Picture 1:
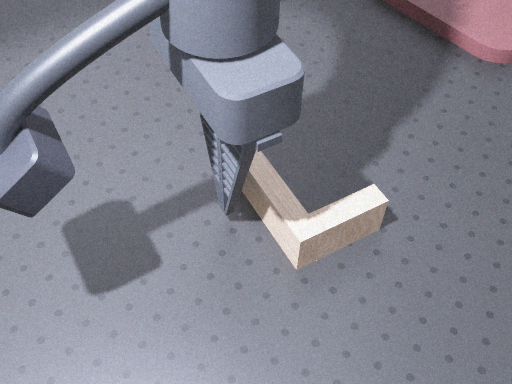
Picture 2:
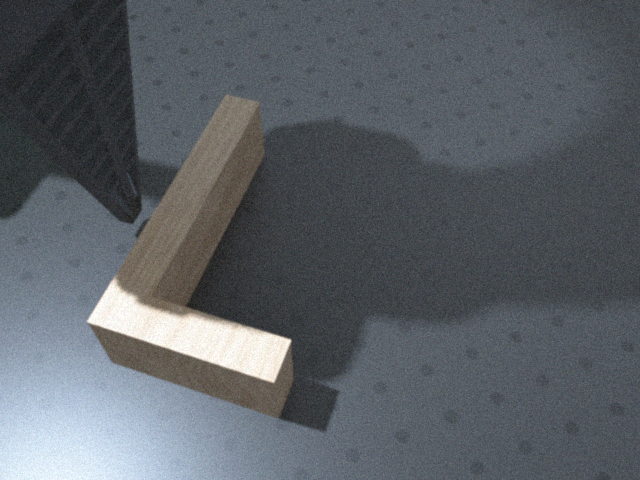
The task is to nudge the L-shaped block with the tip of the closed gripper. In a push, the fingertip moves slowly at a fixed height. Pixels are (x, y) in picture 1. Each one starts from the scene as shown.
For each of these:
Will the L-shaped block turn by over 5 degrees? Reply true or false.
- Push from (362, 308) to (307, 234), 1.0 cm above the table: false
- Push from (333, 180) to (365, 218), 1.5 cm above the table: true
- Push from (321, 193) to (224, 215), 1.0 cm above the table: false
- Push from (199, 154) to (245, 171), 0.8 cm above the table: true
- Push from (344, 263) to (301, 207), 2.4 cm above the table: false
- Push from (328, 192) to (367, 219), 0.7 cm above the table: true
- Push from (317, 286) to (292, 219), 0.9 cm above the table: false
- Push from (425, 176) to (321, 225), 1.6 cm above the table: true
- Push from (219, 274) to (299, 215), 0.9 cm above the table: true
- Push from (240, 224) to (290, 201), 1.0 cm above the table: false
